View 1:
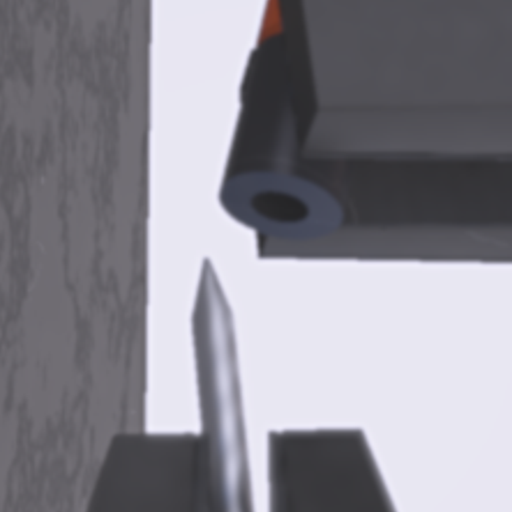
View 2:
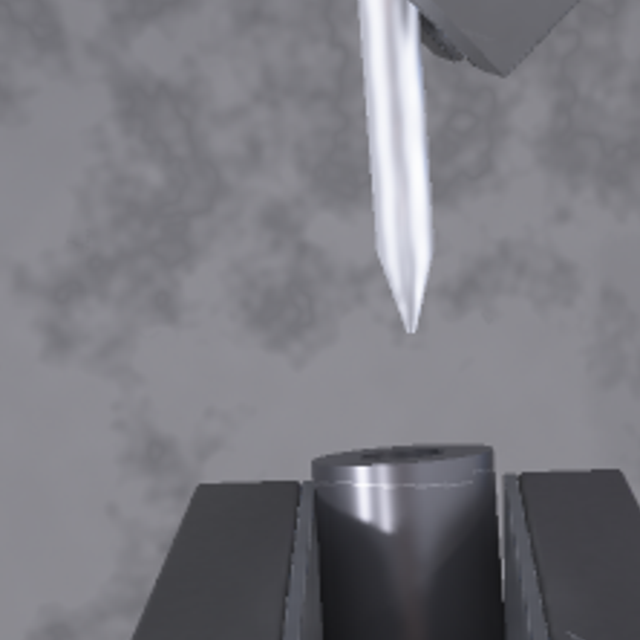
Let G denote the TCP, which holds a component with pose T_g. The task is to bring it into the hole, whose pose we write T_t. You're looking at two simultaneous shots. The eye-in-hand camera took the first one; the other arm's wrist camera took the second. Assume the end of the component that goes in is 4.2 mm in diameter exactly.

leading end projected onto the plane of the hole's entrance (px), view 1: [224, 186]
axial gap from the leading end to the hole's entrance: 8.5 mm
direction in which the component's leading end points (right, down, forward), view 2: [0.06, 0.94, 0.33]
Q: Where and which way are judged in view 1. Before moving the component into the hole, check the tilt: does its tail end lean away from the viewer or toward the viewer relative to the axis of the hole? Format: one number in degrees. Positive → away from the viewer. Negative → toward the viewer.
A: 1
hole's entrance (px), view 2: [402, 454]
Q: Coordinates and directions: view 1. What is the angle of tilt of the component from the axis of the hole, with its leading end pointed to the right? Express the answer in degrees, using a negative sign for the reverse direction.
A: -18
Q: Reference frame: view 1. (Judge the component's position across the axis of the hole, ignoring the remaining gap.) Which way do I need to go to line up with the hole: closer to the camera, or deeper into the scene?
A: Deeper into the scene.
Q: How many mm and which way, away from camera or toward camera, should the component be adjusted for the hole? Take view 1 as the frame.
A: 1.6 mm away from the camera.
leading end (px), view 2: [411, 331]
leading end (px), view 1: [206, 258]
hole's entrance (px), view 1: [279, 207]
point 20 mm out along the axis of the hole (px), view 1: [240, 383]
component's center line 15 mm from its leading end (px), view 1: [220, 402]
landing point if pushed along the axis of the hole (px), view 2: [419, 445]
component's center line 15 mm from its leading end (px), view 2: [397, 133]
